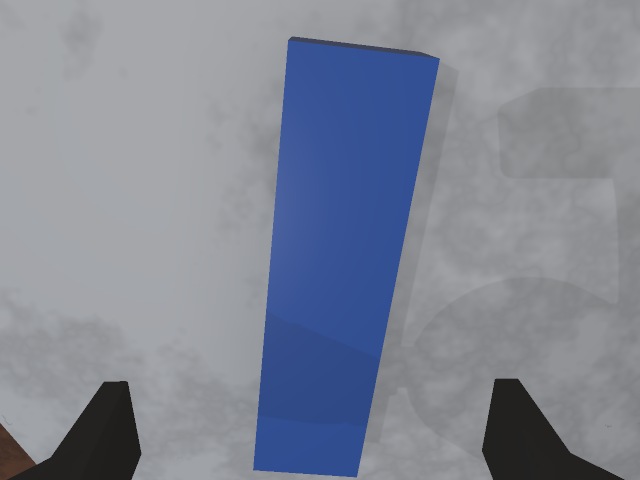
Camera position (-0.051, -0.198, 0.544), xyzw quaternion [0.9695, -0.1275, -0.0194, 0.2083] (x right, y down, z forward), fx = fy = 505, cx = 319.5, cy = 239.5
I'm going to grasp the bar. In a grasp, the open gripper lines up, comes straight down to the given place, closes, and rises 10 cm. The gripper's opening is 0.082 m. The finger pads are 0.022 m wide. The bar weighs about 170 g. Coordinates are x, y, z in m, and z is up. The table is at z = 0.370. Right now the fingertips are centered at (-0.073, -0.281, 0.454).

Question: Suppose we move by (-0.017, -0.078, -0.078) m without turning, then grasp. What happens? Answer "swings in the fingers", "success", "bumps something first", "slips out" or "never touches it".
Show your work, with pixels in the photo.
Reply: Open fingertips: (227, 428) and (414, 426)
Their height above the table: 0.006 m
Way in: clear.
The fingers overlap it by 0.022 m from their tips.
Width at the pads: 0.042 m
Once gripped, the pads press on it head-on.
Weight: about 170 g
Center of mass: (328, 282), 0.076 m horizontally from the middle of where it's gripped
The pads can hold that.
Answer: success

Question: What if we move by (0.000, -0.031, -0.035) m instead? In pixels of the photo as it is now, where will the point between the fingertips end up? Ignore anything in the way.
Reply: (337, 411)

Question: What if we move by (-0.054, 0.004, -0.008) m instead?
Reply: (103, 427)

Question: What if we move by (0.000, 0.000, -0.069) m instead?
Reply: (312, 276)

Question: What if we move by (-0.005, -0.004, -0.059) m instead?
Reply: (301, 303)
